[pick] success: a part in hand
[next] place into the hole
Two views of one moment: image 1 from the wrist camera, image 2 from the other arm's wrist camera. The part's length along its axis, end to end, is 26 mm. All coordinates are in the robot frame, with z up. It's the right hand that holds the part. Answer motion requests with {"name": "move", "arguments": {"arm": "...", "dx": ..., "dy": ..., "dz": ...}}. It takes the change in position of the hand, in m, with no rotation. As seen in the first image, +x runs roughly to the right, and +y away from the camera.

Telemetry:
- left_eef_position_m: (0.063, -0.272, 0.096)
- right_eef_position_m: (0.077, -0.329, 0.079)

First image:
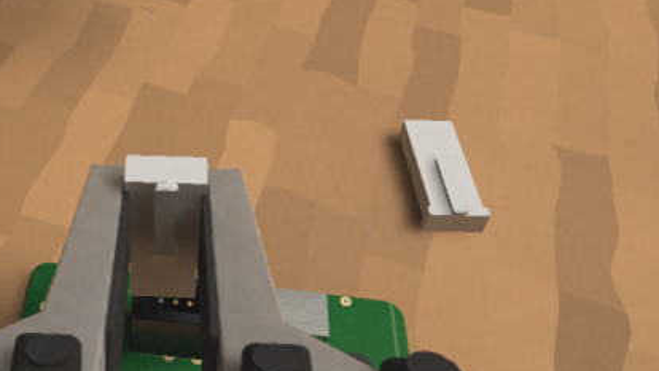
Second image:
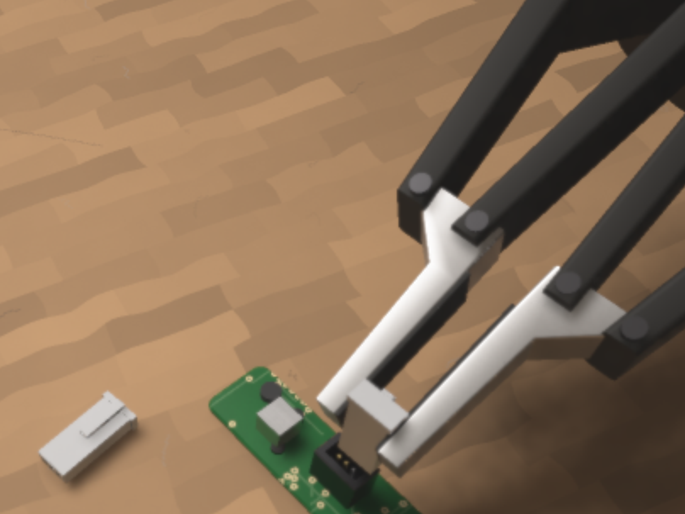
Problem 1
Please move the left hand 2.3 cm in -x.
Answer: {"name": "move", "arguments": {"arm": "left", "dx": -0.023, "dy": 0.000, "dz": 0.000}}
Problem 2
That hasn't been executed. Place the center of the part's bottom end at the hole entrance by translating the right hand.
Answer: {"name": "move", "arguments": {"arm": "right", "dx": 0.002, "dy": 0.001, "dz": -0.005}}
